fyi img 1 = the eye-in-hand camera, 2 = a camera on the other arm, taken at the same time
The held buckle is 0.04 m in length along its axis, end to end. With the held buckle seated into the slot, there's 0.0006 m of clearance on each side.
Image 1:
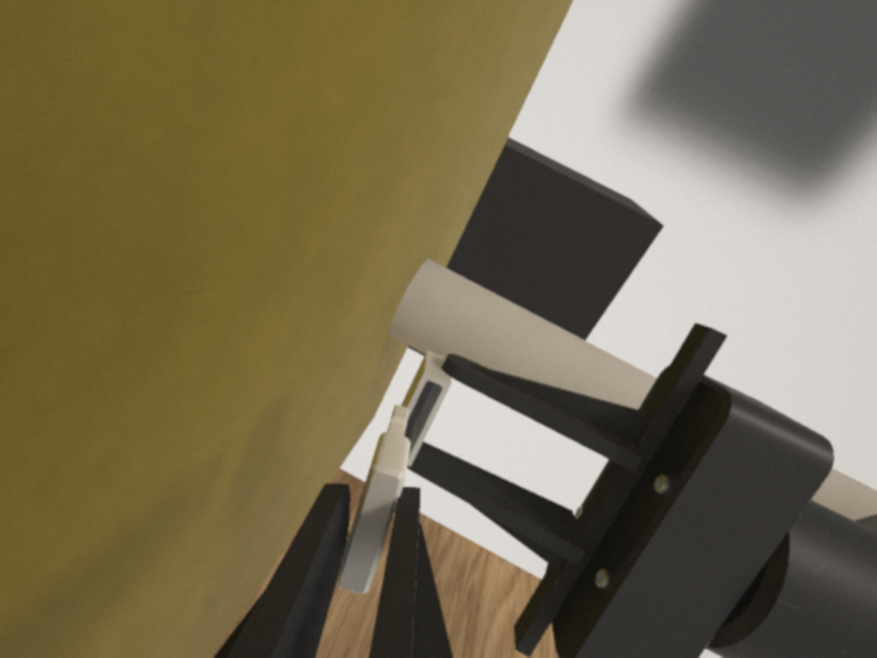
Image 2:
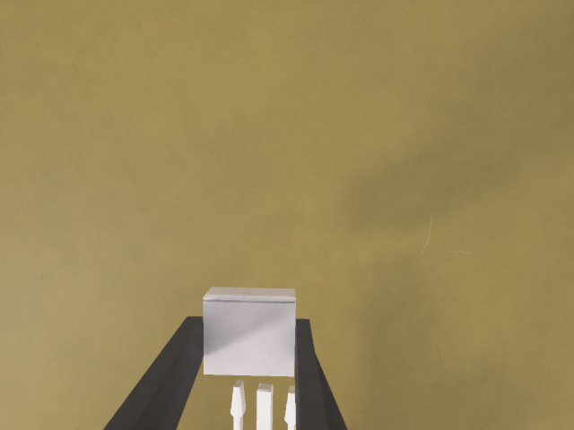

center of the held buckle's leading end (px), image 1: (390, 442)
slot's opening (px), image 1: (417, 420)
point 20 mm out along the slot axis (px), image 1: (413, 451)
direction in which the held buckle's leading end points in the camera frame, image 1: [0.01, -0.21, 0.98]
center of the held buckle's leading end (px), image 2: (265, 386)
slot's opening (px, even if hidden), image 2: (250, 367)
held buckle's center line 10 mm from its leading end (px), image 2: (264, 412)
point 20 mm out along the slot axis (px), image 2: (249, 422)
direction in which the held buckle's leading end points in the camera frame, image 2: [0.02, -1.00, -0.09]
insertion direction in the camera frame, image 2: [0.02, -1.00, -0.09]
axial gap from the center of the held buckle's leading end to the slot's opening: 1.05 cm
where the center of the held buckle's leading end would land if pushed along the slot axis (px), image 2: (265, 358)
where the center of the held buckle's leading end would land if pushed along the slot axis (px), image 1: (394, 426)
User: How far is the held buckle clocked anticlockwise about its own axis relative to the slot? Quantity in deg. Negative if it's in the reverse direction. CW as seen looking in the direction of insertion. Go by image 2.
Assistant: 8
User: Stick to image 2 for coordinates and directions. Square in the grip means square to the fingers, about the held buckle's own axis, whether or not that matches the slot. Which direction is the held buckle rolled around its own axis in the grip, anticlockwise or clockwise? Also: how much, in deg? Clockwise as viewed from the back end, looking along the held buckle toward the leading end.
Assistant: 15° clockwise
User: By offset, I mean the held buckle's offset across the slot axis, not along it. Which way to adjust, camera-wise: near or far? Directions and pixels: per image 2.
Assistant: Near.
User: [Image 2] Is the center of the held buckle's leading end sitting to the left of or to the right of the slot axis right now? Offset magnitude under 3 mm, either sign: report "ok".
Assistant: right
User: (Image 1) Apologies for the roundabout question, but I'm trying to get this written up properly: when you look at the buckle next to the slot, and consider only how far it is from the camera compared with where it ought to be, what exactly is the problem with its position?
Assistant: It's too far from the camera
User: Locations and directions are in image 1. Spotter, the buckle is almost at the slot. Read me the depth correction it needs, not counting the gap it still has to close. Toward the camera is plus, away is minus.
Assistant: +3.3 mm
